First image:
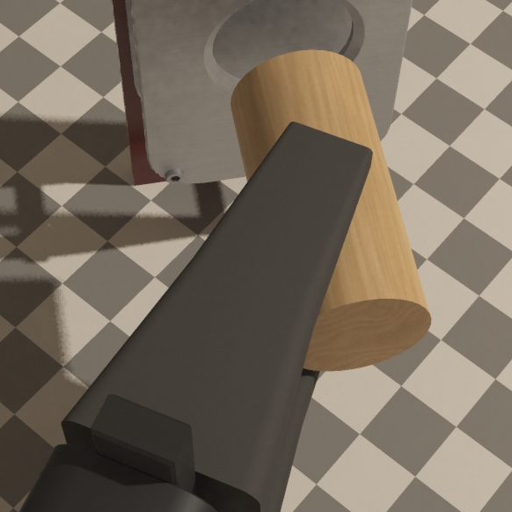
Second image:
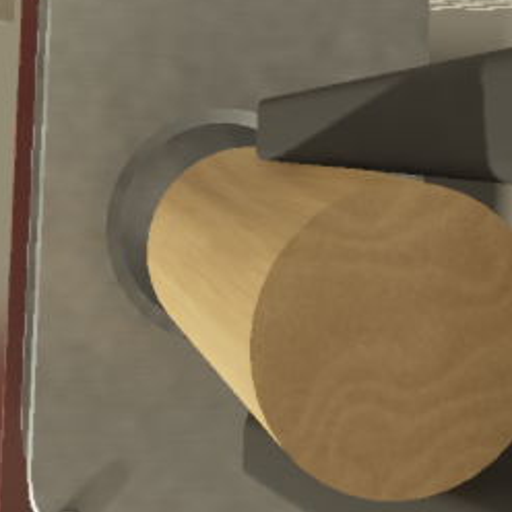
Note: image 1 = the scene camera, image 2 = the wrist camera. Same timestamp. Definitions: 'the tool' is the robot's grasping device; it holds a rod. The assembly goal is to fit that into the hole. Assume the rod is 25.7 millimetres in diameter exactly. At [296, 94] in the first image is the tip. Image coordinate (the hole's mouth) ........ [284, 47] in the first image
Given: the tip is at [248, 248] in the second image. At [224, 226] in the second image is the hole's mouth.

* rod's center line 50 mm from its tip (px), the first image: [354, 322]
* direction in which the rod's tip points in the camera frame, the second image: [-0.24, 0.00, 0.97]
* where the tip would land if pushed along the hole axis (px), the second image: [226, 235]
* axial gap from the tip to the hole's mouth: 13 mm
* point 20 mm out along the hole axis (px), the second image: [261, 246]
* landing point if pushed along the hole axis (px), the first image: [283, 43]
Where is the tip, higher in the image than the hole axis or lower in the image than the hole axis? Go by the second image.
lower
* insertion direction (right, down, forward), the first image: [-0.19, -0.85, 0.49]
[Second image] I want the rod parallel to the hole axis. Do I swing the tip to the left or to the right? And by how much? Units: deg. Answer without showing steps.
0°
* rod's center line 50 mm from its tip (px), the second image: [392, 333]
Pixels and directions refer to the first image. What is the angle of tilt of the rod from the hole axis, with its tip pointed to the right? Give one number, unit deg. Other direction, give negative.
0
